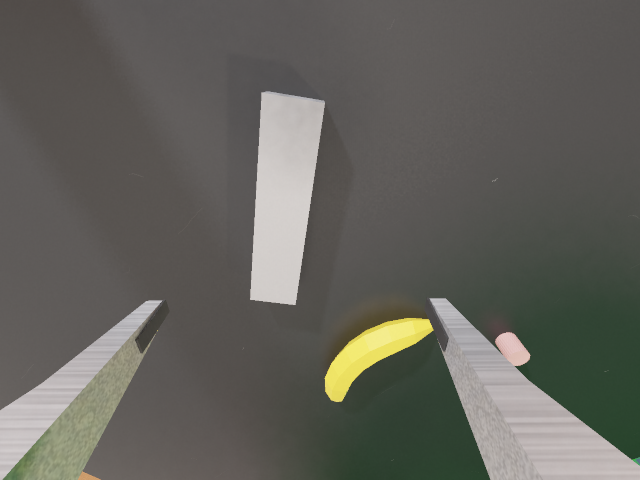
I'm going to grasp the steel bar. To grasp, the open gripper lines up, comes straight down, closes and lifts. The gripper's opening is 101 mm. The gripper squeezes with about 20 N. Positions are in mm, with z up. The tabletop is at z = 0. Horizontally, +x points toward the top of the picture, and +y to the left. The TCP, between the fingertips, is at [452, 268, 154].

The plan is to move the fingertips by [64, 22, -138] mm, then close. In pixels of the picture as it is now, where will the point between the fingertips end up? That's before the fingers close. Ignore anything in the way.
[274, 102]

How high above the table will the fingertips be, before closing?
16 mm

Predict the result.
It swings in the fingers, since they grip too far from its center of mass.
